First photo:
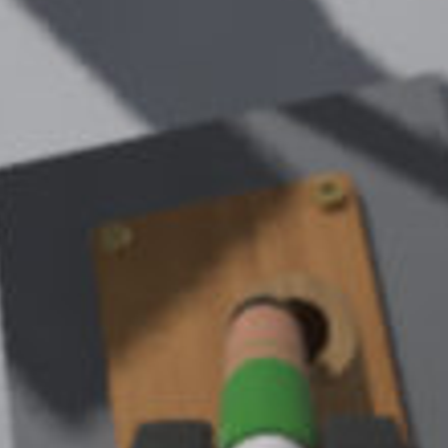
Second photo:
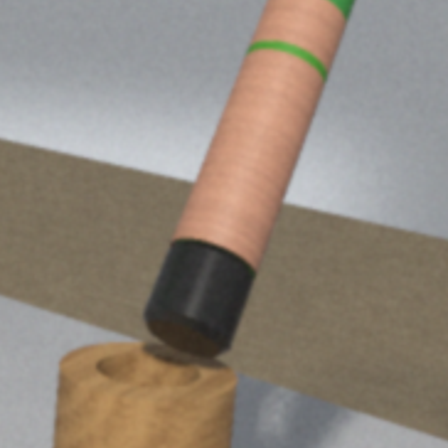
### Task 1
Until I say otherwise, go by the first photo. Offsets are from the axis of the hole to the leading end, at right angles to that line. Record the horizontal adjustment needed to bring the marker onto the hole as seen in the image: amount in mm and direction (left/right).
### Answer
4 mm right

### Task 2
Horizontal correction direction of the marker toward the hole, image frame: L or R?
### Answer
R

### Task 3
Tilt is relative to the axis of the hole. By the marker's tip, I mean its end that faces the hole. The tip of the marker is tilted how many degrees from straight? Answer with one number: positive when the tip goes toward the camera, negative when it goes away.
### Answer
-38°
